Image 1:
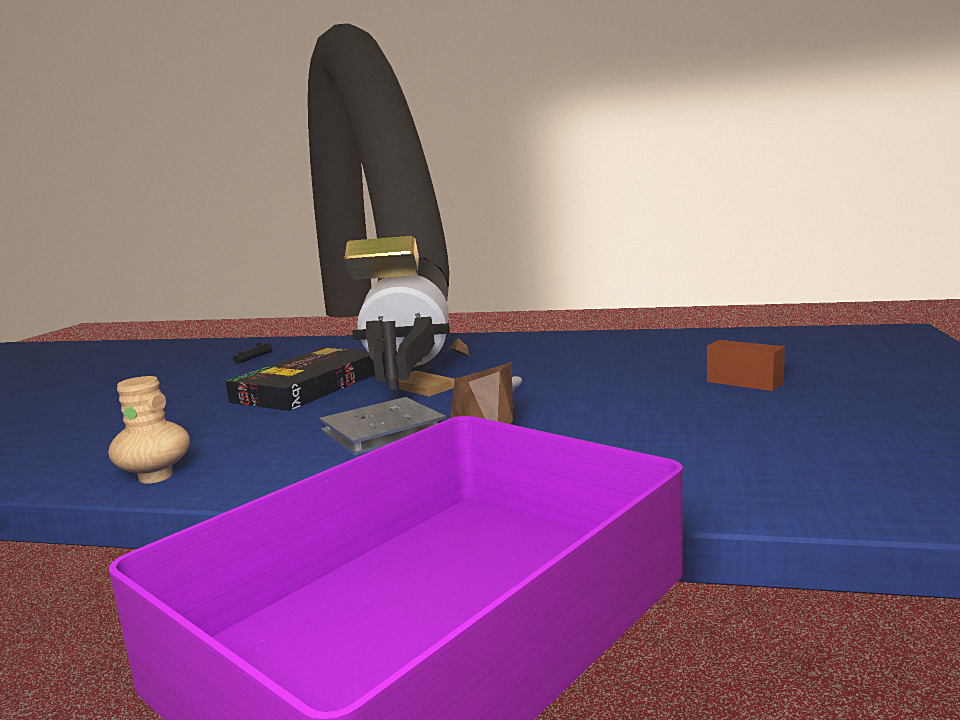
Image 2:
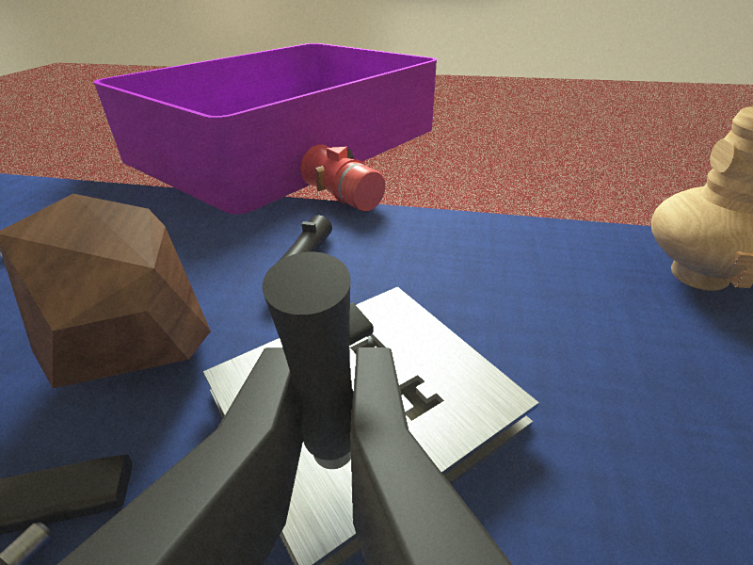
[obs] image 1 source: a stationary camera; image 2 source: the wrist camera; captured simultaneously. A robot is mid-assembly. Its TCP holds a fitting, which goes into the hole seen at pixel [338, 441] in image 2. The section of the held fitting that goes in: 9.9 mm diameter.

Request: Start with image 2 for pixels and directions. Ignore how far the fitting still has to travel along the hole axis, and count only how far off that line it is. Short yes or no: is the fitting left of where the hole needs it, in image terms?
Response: Yes
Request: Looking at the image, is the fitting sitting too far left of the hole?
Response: Yes
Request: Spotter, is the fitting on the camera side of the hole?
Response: Yes
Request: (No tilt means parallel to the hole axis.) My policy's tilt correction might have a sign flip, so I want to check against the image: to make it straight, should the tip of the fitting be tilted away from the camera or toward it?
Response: The tip should be tilted toward the camera.
